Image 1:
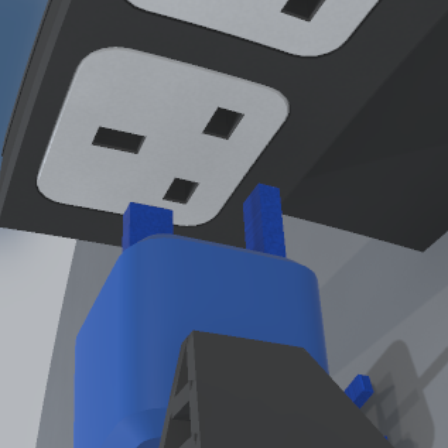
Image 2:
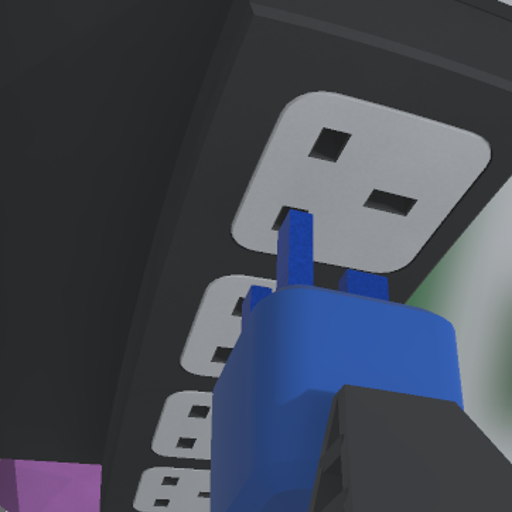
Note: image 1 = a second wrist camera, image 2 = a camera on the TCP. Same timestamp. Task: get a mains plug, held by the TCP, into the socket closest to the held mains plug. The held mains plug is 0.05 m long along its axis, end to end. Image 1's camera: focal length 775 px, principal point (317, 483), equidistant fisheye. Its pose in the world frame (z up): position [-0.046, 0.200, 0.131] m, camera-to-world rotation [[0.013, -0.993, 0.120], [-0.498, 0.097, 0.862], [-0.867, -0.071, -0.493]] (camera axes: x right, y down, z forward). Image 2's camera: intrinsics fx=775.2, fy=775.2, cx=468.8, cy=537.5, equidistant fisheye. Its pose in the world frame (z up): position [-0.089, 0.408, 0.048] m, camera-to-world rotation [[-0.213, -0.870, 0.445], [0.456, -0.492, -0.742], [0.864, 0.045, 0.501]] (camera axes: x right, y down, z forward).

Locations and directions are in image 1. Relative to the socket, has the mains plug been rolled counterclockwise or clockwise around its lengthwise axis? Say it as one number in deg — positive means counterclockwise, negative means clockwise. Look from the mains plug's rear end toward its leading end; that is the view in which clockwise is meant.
-1

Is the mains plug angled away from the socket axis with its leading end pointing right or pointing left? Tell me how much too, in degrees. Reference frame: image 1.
1° left

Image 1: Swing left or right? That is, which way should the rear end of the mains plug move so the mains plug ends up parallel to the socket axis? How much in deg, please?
1° left

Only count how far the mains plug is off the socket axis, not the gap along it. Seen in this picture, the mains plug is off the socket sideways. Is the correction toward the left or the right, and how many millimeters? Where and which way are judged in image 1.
Toward the left, 6.1 mm

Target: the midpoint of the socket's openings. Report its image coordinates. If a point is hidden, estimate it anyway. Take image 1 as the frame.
(155, 148)

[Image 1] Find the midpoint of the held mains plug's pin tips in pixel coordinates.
(186, 218)

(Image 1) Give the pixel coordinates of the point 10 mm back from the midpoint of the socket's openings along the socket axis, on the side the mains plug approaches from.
(154, 187)

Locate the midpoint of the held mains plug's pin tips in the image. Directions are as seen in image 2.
(324, 269)

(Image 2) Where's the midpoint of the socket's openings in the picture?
(354, 194)

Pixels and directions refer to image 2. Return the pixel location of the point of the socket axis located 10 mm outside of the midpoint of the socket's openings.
(356, 233)

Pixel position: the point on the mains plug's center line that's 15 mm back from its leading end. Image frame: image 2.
(326, 338)

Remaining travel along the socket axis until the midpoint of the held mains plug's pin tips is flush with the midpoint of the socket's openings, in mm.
17.9 mm

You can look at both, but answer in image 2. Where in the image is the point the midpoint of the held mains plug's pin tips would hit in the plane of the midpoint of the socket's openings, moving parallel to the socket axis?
(323, 197)

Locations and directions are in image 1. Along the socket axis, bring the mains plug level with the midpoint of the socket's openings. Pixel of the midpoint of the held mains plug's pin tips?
(186, 146)
